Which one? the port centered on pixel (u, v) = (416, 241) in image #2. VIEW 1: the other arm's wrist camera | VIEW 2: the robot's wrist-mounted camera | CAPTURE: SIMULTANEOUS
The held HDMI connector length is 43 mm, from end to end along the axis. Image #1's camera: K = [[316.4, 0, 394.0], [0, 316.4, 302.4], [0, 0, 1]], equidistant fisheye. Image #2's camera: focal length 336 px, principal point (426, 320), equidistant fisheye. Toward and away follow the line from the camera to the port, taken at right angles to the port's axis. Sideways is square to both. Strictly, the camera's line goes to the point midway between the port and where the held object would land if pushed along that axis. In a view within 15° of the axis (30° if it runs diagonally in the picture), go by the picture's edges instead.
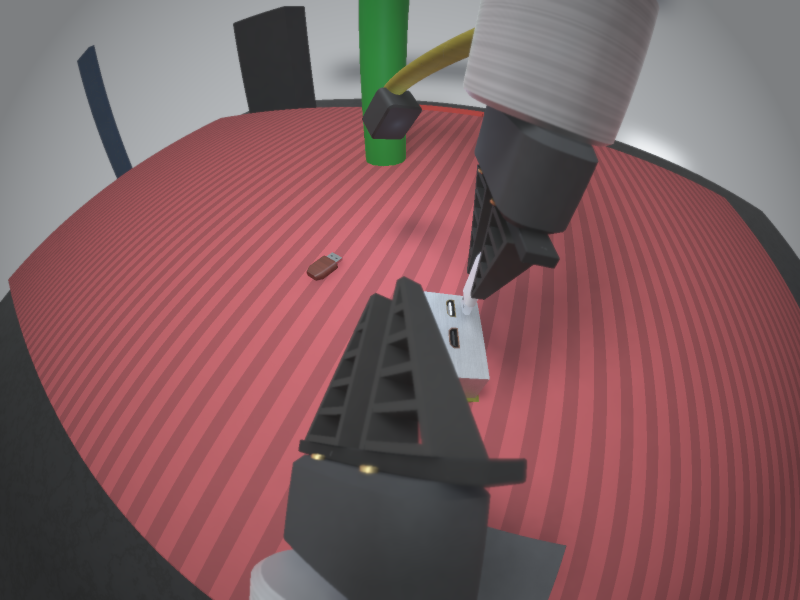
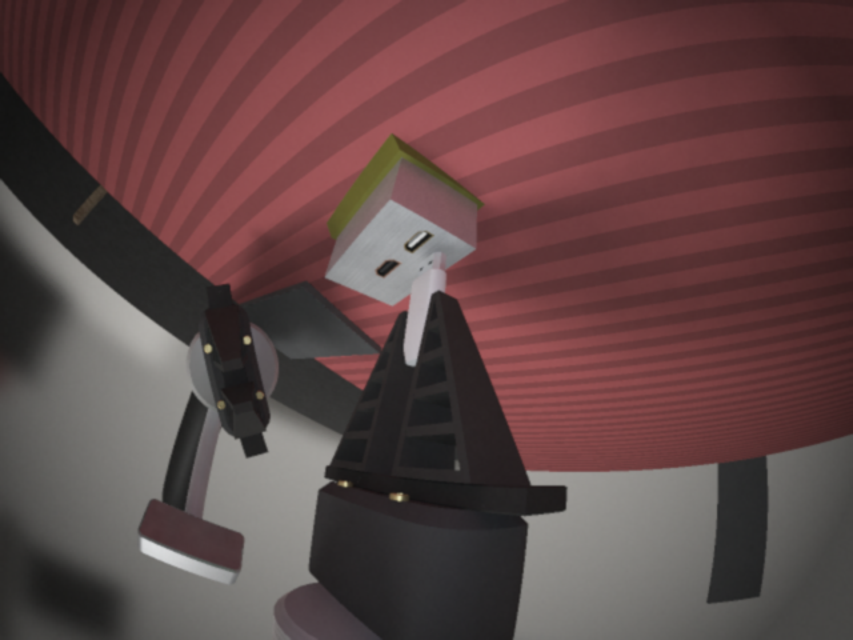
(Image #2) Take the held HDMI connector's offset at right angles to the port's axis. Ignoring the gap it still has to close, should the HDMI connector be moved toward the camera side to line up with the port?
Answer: Yes
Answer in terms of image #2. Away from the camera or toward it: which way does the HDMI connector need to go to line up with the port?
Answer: toward
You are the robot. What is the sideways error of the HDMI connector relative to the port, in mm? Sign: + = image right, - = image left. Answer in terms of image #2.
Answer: +6.7 mm
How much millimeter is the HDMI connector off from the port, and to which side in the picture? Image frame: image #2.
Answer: 6.7 mm to the right
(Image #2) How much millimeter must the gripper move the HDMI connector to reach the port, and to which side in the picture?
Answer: 6.7 mm to the left
